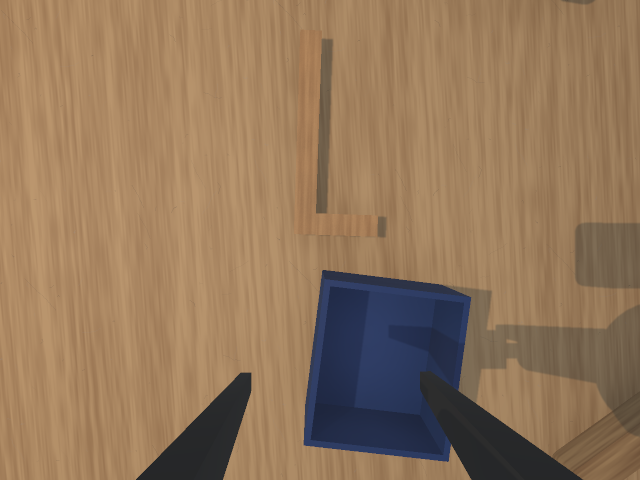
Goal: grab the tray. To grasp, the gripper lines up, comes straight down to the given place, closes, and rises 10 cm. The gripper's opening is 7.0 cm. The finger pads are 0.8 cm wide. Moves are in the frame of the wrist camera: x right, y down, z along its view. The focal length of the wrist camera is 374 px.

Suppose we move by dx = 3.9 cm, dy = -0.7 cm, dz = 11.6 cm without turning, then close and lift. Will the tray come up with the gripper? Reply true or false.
false
